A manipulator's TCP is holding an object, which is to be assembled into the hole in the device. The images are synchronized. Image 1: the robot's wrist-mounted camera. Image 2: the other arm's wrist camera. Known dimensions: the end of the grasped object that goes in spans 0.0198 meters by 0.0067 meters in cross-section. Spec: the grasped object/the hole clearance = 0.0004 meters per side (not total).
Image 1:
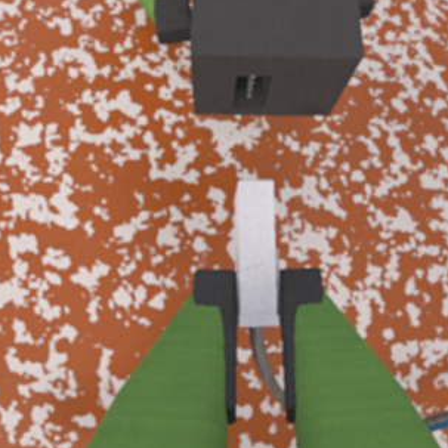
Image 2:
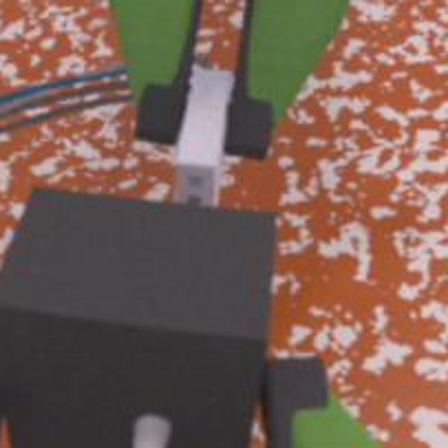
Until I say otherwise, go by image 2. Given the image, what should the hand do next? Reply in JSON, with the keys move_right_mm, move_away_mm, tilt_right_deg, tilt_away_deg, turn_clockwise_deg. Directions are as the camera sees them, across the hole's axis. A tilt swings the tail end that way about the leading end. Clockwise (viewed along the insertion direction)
{"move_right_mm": 0.1, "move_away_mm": 0.0, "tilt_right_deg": 0, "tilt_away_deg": 0, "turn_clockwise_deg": 0}
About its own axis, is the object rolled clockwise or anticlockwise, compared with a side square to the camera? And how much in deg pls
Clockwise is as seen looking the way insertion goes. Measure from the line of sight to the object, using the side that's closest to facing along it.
5° clockwise
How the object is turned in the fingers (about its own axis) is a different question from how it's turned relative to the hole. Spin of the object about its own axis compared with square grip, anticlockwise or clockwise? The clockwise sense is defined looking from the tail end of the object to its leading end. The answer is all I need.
Clockwise
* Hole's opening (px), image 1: (251, 93)
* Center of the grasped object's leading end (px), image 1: (252, 189)
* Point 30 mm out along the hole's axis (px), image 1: (252, 228)
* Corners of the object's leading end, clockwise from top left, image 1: (238, 179), (273, 179), (264, 197), (234, 197)
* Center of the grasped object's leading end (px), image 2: (193, 210)
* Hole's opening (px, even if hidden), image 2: (177, 302)
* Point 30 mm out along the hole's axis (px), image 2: (199, 179)
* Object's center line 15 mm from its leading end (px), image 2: (202, 157)
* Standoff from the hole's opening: 21.6 mm
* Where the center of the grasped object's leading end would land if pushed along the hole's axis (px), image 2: (176, 302)
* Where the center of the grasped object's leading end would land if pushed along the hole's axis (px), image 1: (251, 93)
